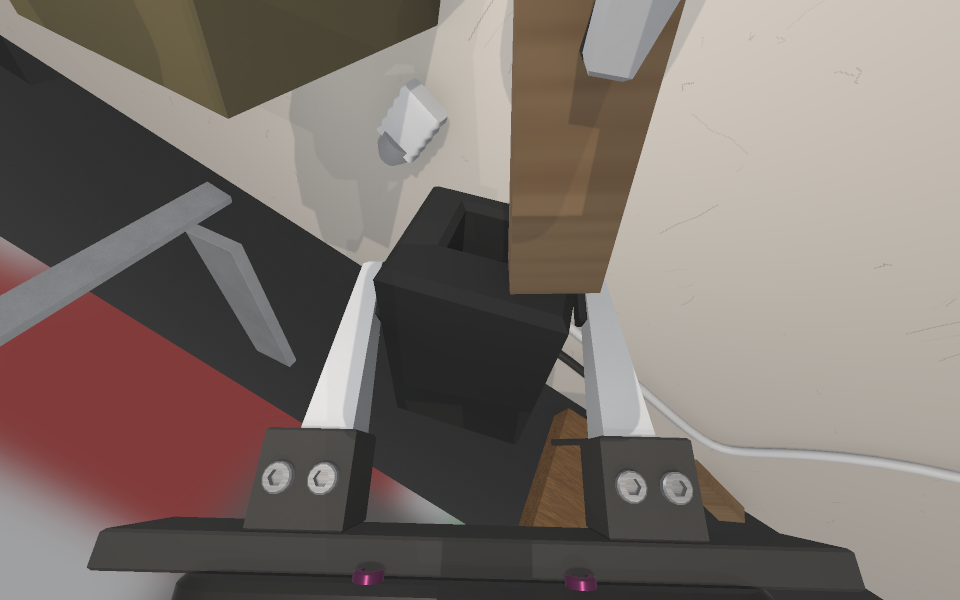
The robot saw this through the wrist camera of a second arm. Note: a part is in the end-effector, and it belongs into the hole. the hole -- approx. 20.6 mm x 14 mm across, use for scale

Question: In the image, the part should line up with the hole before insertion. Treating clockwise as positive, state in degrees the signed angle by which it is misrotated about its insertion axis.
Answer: -15°

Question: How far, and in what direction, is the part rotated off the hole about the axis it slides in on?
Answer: 15 degrees counterclockwise

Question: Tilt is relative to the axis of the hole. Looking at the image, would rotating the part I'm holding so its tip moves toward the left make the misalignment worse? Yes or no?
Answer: No

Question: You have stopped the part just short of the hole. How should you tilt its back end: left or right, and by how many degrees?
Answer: Right, 8°

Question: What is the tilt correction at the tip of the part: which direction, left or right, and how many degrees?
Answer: Left, 8°

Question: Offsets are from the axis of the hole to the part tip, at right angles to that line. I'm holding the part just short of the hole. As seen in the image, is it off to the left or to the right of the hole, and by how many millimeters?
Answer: To the right, 12 mm

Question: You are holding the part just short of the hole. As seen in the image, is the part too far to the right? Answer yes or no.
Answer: Yes

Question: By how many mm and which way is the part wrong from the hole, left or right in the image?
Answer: 12 mm right

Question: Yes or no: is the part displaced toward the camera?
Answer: Yes

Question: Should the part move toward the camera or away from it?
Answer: away

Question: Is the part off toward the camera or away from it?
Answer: toward
